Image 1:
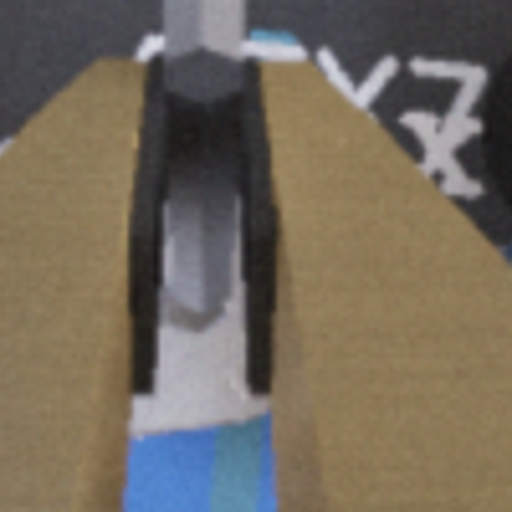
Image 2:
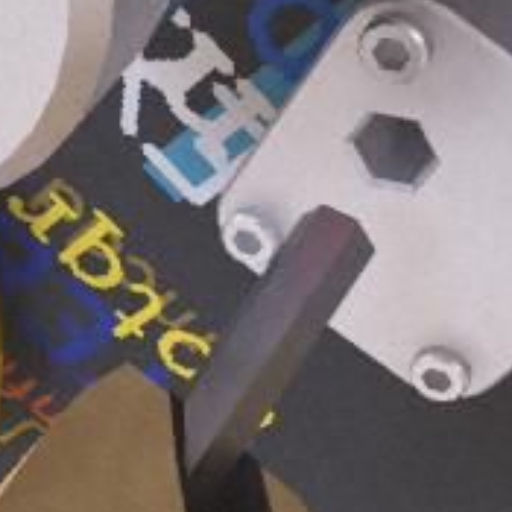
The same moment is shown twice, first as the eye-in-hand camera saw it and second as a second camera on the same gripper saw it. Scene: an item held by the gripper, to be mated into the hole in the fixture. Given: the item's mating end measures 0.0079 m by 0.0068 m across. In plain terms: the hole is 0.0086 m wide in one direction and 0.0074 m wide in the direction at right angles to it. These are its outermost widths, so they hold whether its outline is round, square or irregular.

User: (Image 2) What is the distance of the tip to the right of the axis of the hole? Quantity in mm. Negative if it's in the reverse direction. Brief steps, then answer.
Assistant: Tip at (341, 229), hole at (390, 153)
Gap along the axis ≈ 12.6 mm
Pushed straight in, it lands at (388, 153)
Its miss has a component of 2.2 px to the left
Scale that way ≈ 10.17 px/mm
Offset = 2.2 / 10.17 = 0.2 mm
Final answer: -0.2
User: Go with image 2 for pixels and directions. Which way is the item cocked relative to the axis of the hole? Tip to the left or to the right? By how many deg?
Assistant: Right, 2 deg
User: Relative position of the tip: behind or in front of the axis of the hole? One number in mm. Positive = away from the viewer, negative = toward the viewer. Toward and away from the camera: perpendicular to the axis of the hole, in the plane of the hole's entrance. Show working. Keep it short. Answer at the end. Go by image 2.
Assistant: Tip at (341, 229), hole at (390, 153)
Gap along the axis ≈ 12.6 mm
Pushed straight in, it lands at (388, 153)
Its miss has a component of 1.4 px away from the viewer
Scale that way ≈ 8.27 px/mm
Offset = 1.4 / 8.27 = 0.2 mm
Final answer: 0.2
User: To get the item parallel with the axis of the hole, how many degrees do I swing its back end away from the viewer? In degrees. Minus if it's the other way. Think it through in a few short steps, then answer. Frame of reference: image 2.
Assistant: If it were straight, the item would be seen about 42° from end-on
It's seen about 63° from end-on
Its back end leans 63 - 42 = 21° away from the viewer, so its tip points toward the viewer
Final answer: -21
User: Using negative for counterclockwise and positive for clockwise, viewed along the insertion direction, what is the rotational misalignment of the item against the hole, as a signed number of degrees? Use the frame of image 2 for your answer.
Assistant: +10°
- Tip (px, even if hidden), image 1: (202, 285)
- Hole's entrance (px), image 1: (194, 299)
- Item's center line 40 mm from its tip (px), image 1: (203, 73)
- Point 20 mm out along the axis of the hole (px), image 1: (205, 278)
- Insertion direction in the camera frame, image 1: [-0.04, 0.25, 0.97]
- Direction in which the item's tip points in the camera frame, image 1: [0.02, 0.58, 0.81]
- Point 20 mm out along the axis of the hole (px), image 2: (314, 277)
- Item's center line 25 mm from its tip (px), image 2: (197, 442)
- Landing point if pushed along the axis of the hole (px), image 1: (195, 297)
